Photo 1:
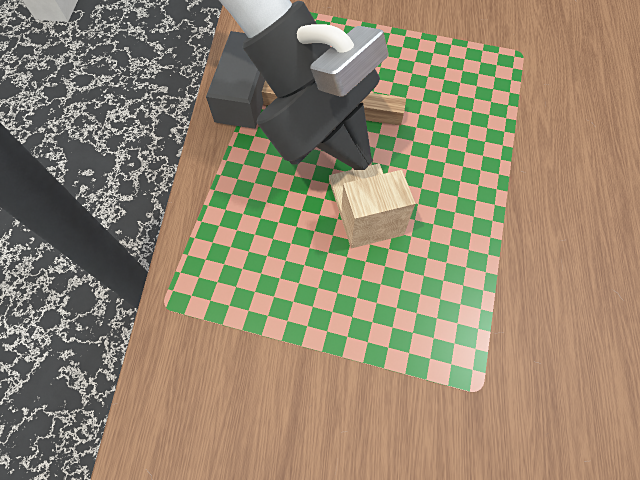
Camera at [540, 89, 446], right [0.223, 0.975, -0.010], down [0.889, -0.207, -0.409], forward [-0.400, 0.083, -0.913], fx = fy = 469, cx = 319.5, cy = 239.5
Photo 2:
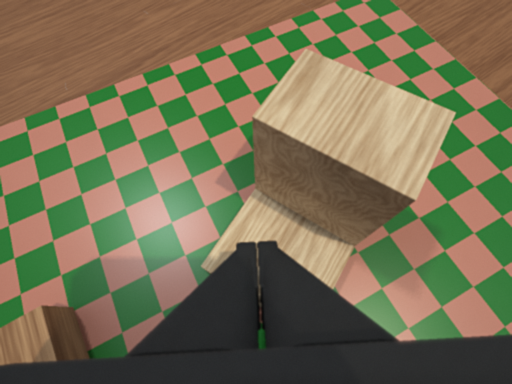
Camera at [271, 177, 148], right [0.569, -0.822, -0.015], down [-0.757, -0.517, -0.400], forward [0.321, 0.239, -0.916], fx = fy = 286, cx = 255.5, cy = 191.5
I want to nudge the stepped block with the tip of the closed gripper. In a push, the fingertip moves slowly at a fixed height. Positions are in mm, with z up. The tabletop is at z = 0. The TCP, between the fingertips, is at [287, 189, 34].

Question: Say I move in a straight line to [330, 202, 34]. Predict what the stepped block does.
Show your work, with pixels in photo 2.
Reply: The push goes from [257, 260] to [288, 164].
In photo 2, it goes mostly up.
The center of mass is at [322, 179]. Projected to the push's height, it's at [324, 174].
The push's line passes left of the center of mass.
Pushing up, left of the center of mass, turns it clockwise.
Answer: It slides, and turns clockwise by about 20° (seen from above).
